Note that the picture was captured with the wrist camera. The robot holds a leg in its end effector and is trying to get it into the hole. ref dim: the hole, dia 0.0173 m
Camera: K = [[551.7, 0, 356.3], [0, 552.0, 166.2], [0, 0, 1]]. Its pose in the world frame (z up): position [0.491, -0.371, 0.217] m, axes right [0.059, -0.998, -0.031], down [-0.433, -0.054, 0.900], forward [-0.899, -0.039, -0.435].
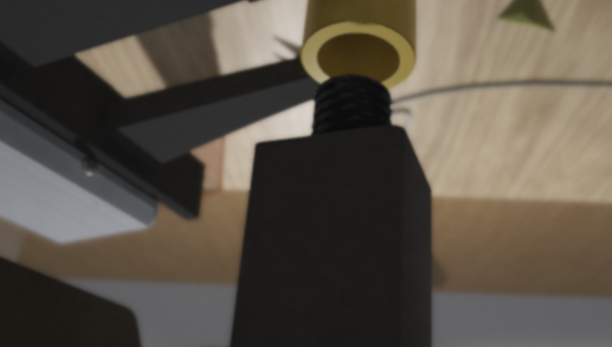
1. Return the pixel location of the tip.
[353, 96]
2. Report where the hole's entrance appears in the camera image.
[358, 61]
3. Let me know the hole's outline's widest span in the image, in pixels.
83 px
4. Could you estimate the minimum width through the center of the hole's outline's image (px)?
53 px
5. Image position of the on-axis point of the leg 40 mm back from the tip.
[341, 294]
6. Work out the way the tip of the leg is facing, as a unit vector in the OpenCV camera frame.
[0.05, -0.88, 0.47]
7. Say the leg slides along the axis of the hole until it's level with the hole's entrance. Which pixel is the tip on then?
[355, 61]
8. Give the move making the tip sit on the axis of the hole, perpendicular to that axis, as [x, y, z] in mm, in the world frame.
[0.3, -0.6, 0.0]
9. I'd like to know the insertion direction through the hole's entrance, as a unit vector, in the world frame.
[-0.04, -0.02, -1.00]
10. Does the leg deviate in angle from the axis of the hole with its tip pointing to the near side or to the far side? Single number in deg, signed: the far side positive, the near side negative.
0
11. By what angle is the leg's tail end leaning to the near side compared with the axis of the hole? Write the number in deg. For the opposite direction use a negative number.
0
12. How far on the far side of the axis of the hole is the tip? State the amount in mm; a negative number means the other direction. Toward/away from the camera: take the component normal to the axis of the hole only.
+0.3
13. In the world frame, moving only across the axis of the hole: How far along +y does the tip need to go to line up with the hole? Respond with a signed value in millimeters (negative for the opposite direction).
-0.6
